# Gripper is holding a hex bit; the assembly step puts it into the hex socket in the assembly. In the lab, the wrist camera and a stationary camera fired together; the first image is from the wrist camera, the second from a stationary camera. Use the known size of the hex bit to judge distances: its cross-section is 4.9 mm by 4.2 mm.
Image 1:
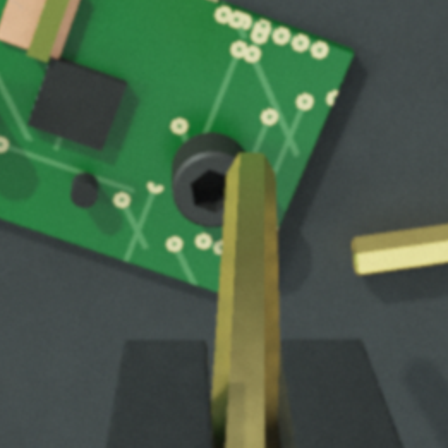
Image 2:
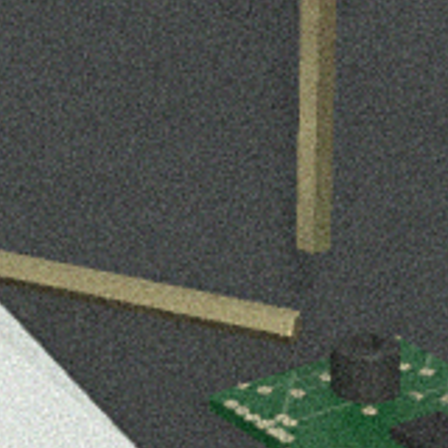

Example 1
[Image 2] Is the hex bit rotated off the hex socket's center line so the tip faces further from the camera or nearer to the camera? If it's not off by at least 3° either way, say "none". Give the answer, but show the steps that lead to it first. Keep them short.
Tip at [313, 245]
30 mm back along its center line: [318, 34]
If it were straight, that would be at [315, 26]
The difference has a component of 7.5 px nearer to the camera
At about 2.58 px/mm, that's 7.5 / 2.58 = 2.9 mm
Its tail end leans asin(2.9 / 30) = 6° that way, so its tip points further from the camera
So: Further
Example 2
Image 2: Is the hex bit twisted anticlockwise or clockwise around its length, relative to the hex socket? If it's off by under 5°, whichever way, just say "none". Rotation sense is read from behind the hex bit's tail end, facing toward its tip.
Anticlockwise
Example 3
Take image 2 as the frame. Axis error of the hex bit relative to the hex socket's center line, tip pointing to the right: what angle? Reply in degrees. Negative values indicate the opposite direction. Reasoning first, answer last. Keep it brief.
Tip at [313, 245]
30 mm back along its center line: [318, 34]
If it were straight, that would be at [315, 26]
The difference has a component of 3.1 px to the right
At about 8.07 px/mm, that's 3.1 / 8.07 = 0.4 mm
Its tail end leans asin(0.4 / 30) = 1° that way, so its tip points to the left
So: -1
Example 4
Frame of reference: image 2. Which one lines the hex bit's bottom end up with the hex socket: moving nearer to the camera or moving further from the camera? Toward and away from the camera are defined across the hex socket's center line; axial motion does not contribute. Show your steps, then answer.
Image 2: tip at [313, 245], hex socket at [366, 341]
Image 1: tip at [251, 172], hex socket at [212, 191]
Let g be the gap along the axis, d the offset away from image 2's camera, and s the offset to the right in image 2
s ≈ -6.9 mm
In image 2 it looks 11.9 mm out along the axis: 0.9 g + 0.43 d = 11.9
In image 1 it looks -1.5 mm out along the axis: 0.36 g + 0.85 d + 0.38 s = -1.5
Solving: g = 15.8 mm, d = -5.4 mm
So: Further
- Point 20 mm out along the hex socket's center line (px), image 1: [218, 262]
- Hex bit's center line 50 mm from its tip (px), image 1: [247, 357]
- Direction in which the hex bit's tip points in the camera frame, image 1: [0.05, -0.37, 0.93]
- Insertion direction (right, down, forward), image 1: [-0.01, -0.44, 0.90]
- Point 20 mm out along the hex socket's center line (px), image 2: [368, 201]
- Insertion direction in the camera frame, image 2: [0.04, 0.96, 0.27]
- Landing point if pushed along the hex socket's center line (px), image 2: [312, 356]
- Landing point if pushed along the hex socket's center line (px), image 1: [244, 121]
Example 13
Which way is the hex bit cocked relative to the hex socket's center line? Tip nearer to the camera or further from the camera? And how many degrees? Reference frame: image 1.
Further, 5°
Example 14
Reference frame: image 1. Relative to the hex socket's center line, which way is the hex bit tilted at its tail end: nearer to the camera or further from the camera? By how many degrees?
Nearer, 5°
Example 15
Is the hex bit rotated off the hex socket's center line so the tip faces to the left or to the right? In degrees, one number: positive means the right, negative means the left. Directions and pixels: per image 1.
3
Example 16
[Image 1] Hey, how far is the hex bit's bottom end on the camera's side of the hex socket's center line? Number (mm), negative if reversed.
7.6
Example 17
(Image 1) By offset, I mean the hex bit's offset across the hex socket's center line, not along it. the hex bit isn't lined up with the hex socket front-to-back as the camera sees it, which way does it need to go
back, away from the camera
